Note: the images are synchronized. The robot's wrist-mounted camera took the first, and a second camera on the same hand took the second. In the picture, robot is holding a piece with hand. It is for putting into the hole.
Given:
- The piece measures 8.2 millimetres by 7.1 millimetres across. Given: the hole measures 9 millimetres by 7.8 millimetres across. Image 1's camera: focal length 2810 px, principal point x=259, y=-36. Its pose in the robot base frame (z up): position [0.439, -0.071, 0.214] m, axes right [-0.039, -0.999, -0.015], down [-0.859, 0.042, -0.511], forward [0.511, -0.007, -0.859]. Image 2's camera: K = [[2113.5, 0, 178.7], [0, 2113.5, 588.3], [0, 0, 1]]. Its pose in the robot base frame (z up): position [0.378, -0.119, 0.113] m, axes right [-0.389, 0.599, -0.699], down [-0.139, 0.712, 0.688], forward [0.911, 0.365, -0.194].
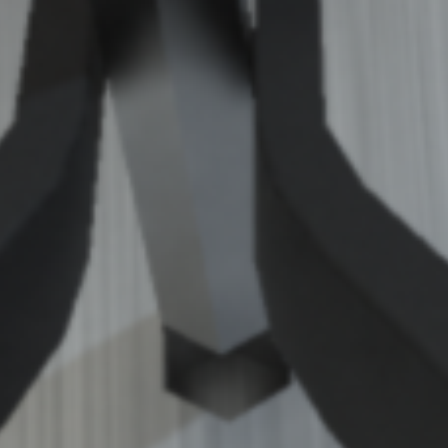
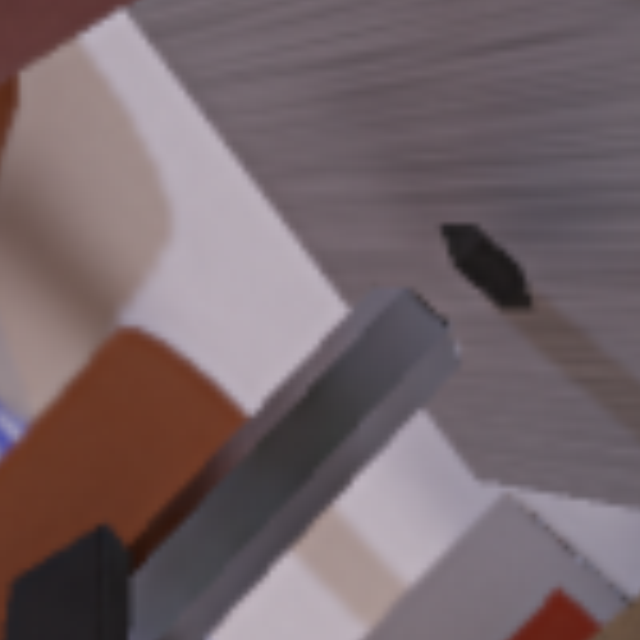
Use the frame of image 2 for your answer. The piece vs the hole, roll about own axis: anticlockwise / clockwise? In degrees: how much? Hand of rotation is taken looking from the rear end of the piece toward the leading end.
Clockwise, 2.3°
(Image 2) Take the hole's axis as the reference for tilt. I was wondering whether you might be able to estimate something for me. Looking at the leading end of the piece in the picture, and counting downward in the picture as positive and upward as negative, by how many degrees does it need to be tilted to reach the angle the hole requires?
+2.3°
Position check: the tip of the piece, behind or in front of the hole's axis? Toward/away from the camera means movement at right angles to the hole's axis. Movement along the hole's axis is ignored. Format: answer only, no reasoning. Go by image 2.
Behind
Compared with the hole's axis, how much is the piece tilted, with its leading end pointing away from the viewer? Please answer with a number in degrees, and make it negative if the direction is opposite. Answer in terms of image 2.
-1.1
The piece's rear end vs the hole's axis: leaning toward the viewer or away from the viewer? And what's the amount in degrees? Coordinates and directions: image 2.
Away, 1.1°
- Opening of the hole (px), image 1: x=226, y=353
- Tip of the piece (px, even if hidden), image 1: x=222, y=293
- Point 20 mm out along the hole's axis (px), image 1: x=217, y=210
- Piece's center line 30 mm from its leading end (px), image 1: x=179, y=48
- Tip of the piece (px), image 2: x=422, y=320
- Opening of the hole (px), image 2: x=486, y=266
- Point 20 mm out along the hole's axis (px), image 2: x=286, y=462
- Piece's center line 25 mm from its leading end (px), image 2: x=178, y=579
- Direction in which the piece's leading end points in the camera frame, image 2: [0.67, -0.72, 0.17]
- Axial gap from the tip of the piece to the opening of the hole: 6 mm
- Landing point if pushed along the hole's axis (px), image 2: x=475, y=267
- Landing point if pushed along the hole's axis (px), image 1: x=224, y=330
